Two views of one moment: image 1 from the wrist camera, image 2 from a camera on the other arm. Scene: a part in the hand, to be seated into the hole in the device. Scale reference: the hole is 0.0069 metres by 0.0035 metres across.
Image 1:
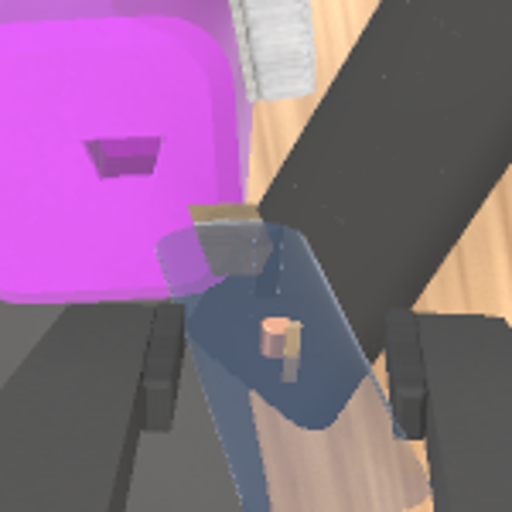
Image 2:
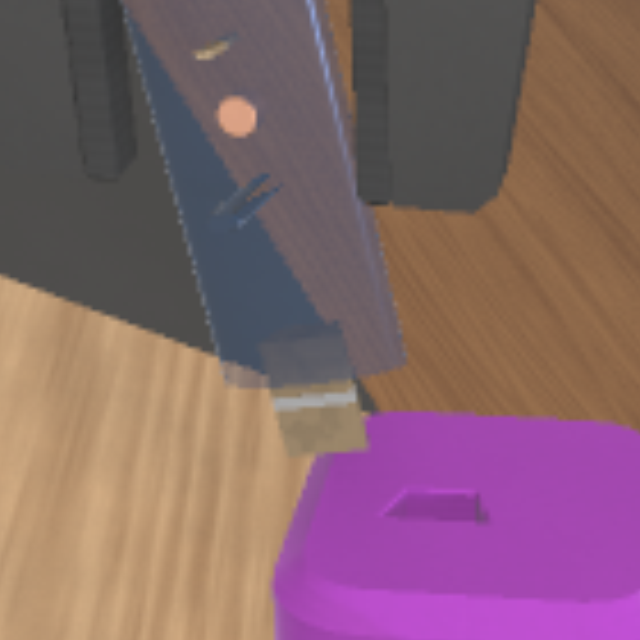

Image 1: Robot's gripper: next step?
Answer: Tilt the part's tail end 13° left, pivoting on its tip. Twist it 7° counterclockwise, as seen from its tail end. Move the part 9.0 mm left and 3.6 mm towards the camera. Then push it straight in.
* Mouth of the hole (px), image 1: x=125, y=158
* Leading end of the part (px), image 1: x=219, y=217
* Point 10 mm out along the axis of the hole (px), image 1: x=114, y=199
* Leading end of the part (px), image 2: x=333, y=445
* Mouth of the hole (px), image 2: x=438, y=503
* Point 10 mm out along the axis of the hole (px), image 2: x=438, y=369
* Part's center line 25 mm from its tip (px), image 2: x=245, y=92
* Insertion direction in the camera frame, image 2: [-0.03, 0.88, 0.47]
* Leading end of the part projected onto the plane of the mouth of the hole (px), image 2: x=334, y=453
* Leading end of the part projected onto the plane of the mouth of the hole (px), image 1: x=219, y=214
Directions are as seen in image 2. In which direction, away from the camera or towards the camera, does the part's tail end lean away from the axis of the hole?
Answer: Away
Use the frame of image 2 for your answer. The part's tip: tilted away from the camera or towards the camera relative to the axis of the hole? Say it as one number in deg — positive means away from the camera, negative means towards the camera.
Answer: -7
